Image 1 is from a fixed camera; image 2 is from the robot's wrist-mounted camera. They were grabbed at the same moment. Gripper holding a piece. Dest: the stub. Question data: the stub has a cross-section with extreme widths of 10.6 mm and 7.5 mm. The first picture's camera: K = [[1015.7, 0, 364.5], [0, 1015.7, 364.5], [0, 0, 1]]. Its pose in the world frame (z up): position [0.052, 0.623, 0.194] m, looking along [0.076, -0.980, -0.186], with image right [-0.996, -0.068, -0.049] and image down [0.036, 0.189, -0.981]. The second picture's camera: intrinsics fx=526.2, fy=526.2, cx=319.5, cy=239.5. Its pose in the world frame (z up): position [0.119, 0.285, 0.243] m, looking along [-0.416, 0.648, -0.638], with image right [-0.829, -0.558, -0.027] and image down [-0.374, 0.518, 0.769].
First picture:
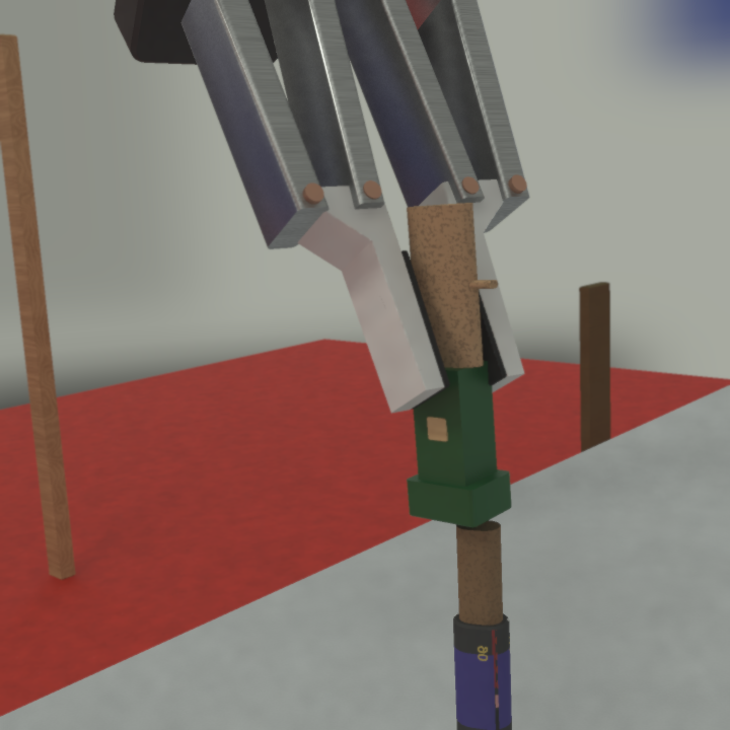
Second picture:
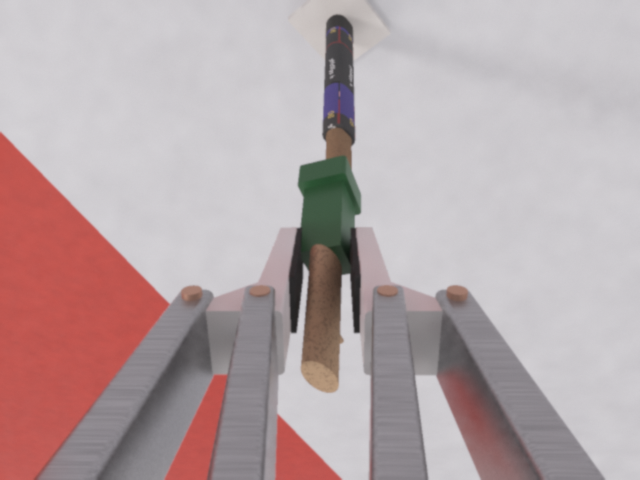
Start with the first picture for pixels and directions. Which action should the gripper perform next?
Tilt the piece's back end 2° right, pivoting on its leading end. Turn it 21° counterclockwise, as seen from its back end. Shift the piece 4.1 mm right and 1.2 mm to the near side. Then push it straight on.
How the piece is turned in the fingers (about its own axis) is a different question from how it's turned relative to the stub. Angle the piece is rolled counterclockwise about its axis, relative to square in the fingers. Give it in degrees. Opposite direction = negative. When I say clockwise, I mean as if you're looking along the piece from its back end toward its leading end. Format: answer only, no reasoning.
18
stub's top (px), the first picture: (478, 525)
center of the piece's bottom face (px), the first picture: (460, 511)
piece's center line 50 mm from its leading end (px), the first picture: (445, 304)
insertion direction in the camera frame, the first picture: [0.05, 0.98, 0.19]
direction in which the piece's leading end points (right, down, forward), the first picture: [0.08, 0.98, 0.18]
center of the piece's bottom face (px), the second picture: (331, 180)
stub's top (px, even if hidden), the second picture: (338, 181)
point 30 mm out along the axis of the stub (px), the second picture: (338, 248)
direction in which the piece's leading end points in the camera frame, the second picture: [0.05, -0.75, 0.66]
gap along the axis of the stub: 3.0 mm
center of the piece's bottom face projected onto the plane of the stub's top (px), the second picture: (331, 174)
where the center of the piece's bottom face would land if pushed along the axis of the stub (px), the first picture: (460, 523)
